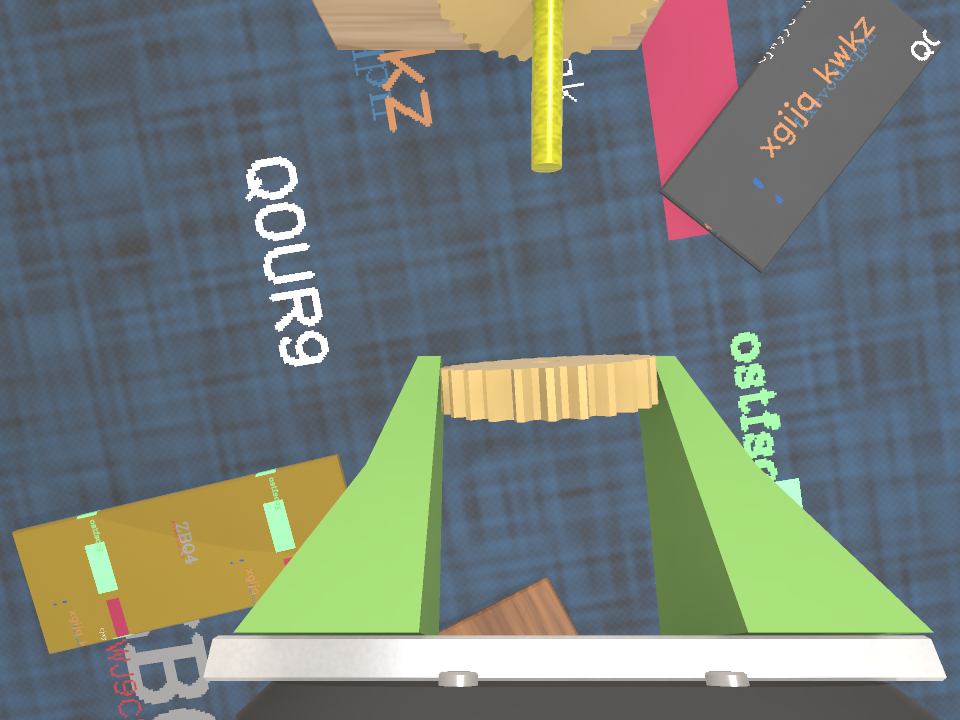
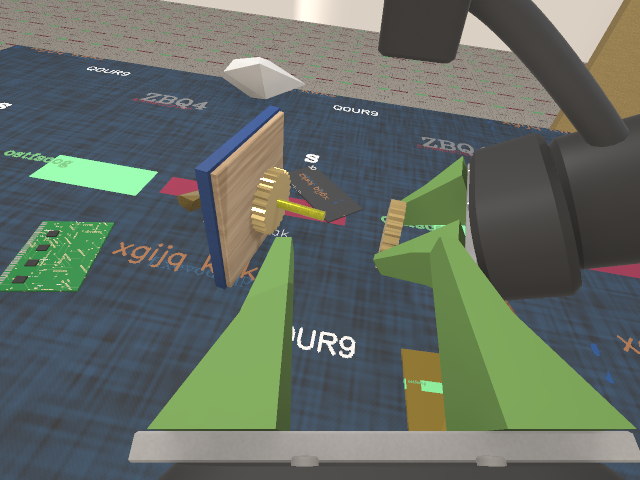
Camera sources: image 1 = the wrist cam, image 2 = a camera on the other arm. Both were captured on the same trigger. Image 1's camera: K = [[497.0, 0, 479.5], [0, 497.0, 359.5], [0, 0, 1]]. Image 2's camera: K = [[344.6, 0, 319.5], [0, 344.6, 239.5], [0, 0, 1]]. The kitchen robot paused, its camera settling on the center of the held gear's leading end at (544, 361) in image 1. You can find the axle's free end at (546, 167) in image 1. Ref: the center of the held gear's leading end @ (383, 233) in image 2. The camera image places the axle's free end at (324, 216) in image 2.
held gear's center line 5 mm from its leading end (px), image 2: (391, 235)
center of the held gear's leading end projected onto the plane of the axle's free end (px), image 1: (546, 168)
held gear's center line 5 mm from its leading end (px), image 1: (545, 384)

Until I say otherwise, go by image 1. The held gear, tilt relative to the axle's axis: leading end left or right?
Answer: left

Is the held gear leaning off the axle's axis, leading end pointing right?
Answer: no
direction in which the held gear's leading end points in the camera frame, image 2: [-0.96, -0.23, 0.14]

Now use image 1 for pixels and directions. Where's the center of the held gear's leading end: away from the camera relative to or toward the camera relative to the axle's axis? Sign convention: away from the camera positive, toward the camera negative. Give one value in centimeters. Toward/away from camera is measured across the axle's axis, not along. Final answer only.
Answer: 0.01
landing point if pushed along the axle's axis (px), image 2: (324, 216)
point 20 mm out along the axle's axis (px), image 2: (352, 224)
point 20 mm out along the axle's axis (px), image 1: (545, 263)

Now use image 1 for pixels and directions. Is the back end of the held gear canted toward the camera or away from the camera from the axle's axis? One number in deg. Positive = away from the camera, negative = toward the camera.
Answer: -1.0

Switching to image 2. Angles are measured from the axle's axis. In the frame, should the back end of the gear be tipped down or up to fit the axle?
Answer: down

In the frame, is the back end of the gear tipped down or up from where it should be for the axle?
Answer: up
